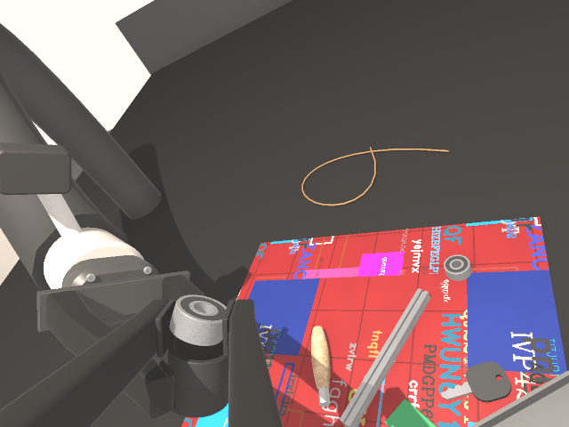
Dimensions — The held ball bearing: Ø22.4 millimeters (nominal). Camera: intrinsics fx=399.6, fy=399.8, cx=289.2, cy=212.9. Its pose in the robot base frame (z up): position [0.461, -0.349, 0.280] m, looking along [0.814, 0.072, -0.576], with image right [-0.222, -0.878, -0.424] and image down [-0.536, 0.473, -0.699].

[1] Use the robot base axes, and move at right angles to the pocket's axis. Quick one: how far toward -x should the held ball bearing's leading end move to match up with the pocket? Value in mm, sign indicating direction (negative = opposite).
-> -2.2

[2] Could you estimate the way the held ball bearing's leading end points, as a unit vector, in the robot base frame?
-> [-0.29, 0.73, -0.61]

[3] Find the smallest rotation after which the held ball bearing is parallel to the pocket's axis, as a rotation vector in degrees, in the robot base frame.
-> [-12, 0, 6]

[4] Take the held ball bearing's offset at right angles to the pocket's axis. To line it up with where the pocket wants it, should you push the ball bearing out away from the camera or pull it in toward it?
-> Push out

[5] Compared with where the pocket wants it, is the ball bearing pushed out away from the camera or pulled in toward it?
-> Pulled in

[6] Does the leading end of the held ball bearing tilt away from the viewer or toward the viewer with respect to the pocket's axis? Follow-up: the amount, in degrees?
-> 2 degrees away

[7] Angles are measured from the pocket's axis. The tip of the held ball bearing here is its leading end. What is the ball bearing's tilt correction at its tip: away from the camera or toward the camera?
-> The tip needs 2° toward the camera.

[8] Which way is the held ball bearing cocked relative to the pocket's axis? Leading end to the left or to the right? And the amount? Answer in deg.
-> 13 degrees left

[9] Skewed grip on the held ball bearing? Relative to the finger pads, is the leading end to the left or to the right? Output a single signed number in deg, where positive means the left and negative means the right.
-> +19

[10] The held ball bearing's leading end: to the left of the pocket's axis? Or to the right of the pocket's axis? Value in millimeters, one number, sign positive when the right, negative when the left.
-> -2.4

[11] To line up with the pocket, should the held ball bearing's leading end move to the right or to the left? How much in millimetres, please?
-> 2.4 mm right

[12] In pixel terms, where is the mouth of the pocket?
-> (201, 345)

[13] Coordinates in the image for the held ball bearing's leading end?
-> (197, 329)

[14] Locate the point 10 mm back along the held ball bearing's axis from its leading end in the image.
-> (203, 308)

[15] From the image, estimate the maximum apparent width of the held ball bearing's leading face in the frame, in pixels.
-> 55

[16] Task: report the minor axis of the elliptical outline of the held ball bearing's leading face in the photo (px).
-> 28

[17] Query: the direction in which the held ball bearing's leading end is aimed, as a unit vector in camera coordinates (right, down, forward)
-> [-0.32, 0.93, 0.17]

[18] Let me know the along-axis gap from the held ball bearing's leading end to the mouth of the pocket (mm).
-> 8.3

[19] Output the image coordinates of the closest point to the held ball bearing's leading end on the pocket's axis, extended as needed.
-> (203, 326)

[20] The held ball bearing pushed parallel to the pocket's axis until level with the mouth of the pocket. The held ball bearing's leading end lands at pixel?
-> (195, 348)

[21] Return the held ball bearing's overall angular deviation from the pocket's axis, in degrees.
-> 13
